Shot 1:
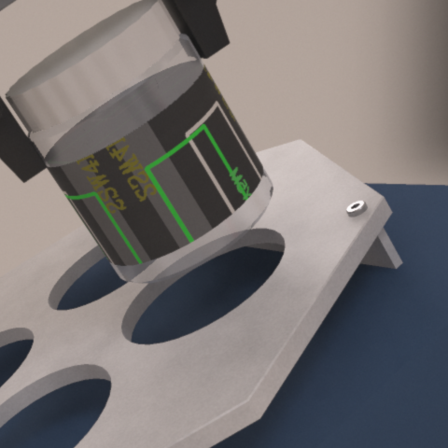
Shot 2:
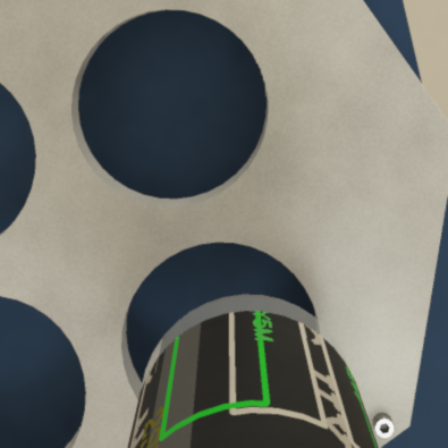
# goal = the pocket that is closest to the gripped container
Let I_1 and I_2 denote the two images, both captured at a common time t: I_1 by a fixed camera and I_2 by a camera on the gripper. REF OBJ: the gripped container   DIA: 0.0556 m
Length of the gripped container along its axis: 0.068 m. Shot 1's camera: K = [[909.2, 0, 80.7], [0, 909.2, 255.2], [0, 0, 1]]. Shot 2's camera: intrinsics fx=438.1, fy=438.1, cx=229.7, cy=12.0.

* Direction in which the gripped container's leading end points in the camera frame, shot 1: [0.53, 0.79, 0.31]
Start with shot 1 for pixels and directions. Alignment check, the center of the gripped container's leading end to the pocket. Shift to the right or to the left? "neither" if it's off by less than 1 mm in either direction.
Left
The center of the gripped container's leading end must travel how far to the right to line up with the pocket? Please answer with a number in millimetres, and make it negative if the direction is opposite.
-8
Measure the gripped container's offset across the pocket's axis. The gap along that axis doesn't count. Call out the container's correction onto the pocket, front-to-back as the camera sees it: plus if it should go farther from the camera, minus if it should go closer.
+1 mm
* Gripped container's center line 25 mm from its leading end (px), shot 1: [155, 166]
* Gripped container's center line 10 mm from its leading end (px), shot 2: [250, 432]
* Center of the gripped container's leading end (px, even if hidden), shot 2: [248, 395]
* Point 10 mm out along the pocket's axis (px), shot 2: [220, 369]
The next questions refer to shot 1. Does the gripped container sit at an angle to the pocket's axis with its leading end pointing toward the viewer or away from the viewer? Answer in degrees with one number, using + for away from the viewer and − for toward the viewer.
1
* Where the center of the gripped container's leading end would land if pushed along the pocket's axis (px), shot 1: [221, 272]
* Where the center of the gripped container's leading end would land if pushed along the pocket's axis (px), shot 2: [245, 349]
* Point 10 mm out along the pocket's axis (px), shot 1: [184, 259]
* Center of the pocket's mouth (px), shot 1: [200, 284]
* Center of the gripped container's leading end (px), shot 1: [195, 231]
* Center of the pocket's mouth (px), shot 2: [221, 342]
